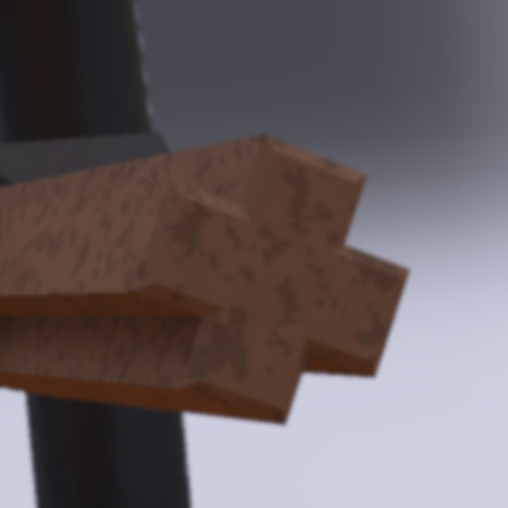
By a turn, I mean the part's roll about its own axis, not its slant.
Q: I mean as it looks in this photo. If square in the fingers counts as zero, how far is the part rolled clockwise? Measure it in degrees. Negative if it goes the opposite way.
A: +24
